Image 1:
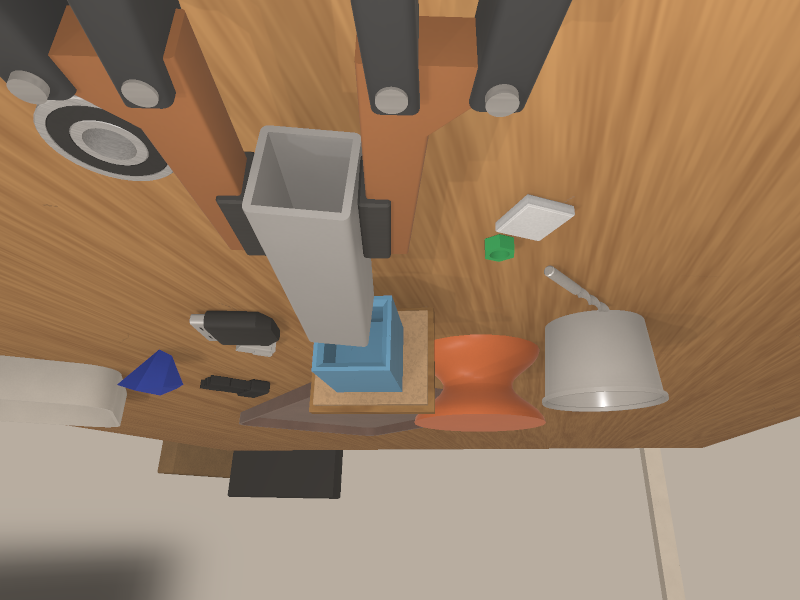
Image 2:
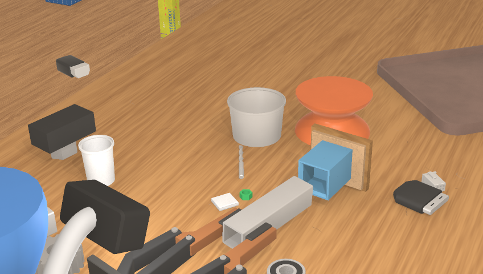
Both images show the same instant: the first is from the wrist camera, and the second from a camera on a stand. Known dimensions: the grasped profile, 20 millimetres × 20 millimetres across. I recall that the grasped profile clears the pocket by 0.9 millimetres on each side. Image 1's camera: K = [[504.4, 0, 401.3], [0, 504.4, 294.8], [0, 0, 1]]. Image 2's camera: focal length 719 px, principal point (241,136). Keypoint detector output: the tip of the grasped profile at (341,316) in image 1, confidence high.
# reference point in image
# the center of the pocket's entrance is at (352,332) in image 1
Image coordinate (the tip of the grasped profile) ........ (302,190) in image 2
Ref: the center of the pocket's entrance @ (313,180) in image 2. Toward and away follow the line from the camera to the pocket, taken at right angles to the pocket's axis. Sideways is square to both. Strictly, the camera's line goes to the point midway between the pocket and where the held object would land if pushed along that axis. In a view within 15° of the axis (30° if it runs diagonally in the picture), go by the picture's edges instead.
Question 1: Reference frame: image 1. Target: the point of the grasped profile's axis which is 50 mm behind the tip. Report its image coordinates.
(323,247)
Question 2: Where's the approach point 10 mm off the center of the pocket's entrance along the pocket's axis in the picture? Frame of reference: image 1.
(346,324)
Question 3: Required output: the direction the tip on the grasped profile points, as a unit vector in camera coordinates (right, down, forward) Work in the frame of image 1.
[-0.02, 0.38, 0.93]
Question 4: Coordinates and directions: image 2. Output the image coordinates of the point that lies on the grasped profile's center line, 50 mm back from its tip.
(260,218)
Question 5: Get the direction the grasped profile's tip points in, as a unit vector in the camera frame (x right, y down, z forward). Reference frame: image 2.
[0.68, -0.38, 0.63]
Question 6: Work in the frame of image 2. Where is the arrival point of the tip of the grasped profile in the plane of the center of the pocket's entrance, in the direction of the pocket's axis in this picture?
(313,180)
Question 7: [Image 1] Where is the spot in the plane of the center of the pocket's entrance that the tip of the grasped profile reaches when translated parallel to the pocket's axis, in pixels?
(352,331)
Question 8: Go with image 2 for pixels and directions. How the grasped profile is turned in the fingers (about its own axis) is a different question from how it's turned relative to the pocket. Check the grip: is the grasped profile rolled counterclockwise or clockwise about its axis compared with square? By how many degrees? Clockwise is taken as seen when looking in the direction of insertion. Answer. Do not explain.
clockwise, 4.2°
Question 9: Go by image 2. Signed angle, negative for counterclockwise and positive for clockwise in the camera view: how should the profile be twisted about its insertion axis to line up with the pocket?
-4.2°
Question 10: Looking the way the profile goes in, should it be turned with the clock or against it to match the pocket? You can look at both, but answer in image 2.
Against it
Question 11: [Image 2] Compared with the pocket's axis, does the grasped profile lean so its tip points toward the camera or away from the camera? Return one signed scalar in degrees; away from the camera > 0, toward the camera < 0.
-5.0
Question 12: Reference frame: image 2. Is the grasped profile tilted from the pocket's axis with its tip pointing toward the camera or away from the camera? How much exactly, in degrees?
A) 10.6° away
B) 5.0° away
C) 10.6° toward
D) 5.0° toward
D
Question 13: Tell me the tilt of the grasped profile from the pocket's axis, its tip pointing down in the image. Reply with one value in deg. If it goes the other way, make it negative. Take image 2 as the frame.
5.9
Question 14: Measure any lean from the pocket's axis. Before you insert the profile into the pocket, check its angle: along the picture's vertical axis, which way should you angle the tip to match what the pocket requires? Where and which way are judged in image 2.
Up
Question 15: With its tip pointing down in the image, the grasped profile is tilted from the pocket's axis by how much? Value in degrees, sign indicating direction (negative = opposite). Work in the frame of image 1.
0.3
